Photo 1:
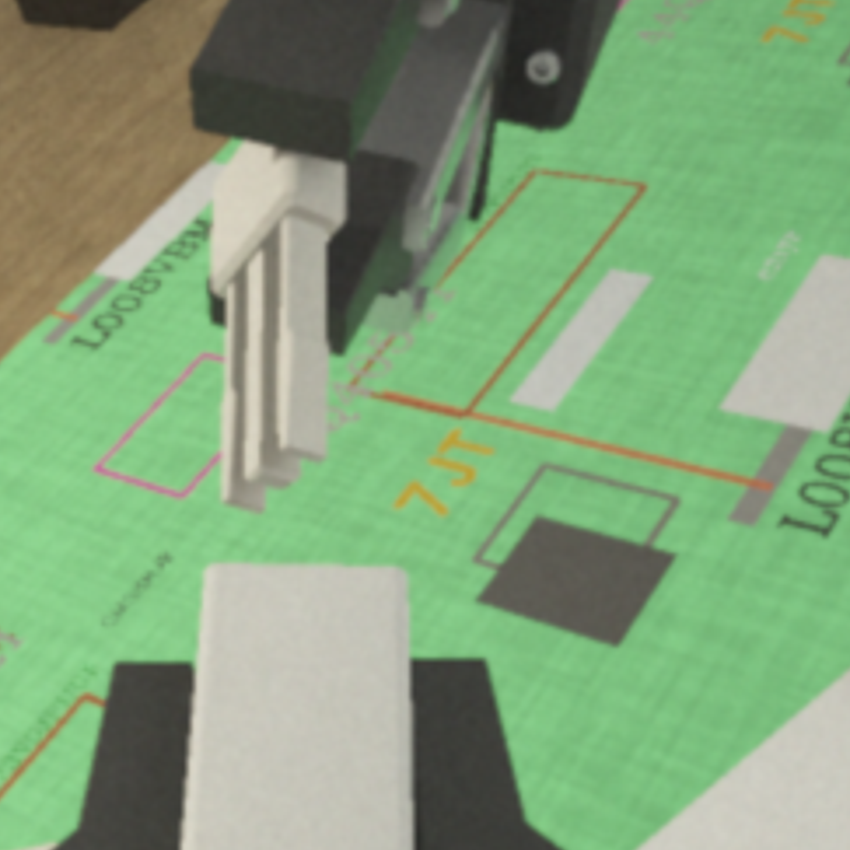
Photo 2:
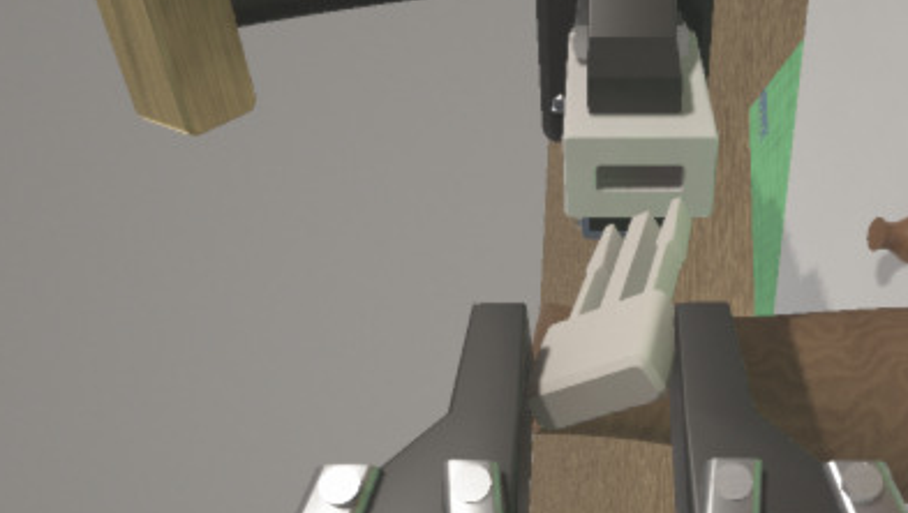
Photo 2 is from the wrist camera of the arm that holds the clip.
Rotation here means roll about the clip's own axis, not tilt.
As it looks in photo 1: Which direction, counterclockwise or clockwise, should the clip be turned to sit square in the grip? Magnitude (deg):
Counterclockwise, 30.5°
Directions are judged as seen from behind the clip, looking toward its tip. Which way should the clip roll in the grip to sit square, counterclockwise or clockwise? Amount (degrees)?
Clockwise, 30.5°
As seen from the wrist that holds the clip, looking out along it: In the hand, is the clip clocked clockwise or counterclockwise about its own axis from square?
Counterclockwise
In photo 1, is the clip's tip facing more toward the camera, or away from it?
Toward
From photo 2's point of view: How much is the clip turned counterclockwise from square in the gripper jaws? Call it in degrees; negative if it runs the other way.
+30.5
